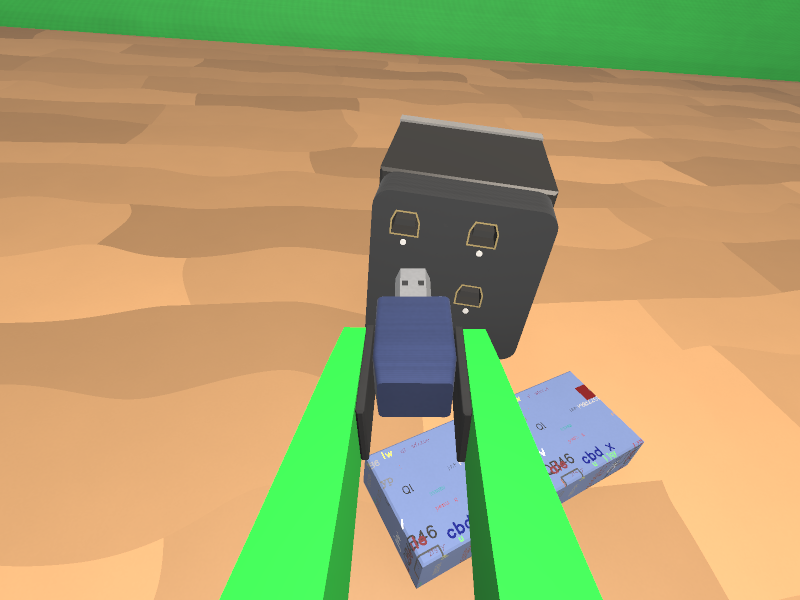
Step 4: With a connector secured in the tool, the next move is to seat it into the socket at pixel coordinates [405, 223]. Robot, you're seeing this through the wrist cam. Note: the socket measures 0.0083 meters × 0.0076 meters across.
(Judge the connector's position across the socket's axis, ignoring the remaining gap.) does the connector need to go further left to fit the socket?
yes

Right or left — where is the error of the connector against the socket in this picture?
Right

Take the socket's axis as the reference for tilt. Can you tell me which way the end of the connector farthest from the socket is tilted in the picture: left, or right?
Right

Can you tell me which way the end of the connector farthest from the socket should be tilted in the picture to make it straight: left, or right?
Left

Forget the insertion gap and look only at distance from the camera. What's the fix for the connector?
Move it away from the camera.

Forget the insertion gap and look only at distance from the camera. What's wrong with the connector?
Too close to the camera.

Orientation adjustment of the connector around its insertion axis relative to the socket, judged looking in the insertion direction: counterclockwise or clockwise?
clockwise

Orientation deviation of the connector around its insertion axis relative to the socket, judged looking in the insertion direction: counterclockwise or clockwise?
counterclockwise

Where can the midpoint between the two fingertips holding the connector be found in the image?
(414, 350)

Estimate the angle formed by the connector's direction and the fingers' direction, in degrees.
1°

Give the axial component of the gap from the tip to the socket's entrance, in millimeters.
40.2 mm

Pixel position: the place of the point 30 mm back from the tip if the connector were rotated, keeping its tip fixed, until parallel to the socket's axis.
(393, 376)

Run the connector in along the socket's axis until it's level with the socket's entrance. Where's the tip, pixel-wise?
(428, 204)
